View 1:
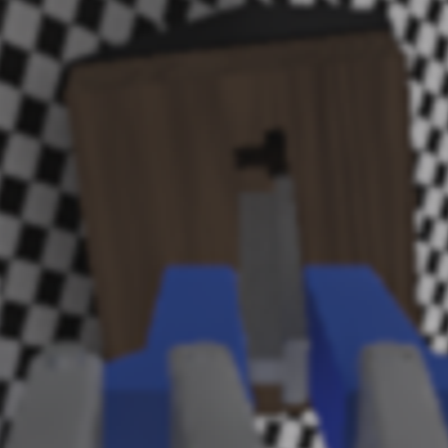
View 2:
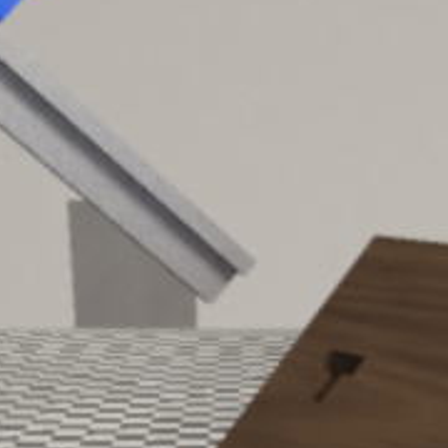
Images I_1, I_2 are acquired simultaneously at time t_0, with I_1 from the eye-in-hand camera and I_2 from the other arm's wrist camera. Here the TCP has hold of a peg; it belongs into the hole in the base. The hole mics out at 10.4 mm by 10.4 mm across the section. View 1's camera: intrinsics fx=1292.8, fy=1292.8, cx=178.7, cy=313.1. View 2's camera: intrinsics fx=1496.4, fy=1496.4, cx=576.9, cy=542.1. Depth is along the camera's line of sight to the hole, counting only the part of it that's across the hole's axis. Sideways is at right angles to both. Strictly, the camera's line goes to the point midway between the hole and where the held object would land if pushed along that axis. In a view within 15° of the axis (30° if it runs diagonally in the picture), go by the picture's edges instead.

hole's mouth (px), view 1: [260, 156]
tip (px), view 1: [265, 201]
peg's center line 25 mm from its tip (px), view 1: [267, 252]
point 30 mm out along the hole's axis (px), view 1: [272, 205]
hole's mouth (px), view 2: [330, 377]
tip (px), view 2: [225, 279]
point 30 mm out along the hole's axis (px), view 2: [208, 254]
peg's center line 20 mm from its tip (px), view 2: [128, 194]
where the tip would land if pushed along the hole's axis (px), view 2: [329, 382]
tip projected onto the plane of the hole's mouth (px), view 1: [255, 159]
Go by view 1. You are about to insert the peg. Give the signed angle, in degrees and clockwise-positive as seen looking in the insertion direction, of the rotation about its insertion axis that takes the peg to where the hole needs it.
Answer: -6°
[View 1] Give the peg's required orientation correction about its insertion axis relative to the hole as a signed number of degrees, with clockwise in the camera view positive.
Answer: -6°
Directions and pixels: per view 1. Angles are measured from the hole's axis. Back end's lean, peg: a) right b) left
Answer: b
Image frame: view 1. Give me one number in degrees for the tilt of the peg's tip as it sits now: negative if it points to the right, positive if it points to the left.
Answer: -3°
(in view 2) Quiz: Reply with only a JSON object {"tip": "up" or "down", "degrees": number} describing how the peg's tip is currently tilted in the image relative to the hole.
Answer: {"tip": "up", "degrees": 3}
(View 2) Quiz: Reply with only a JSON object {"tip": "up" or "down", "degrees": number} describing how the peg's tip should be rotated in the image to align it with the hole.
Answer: {"tip": "down", "degrees": 3}
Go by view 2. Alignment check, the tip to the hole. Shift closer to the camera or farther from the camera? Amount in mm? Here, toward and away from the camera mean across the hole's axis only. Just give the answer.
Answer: 1 mm farther
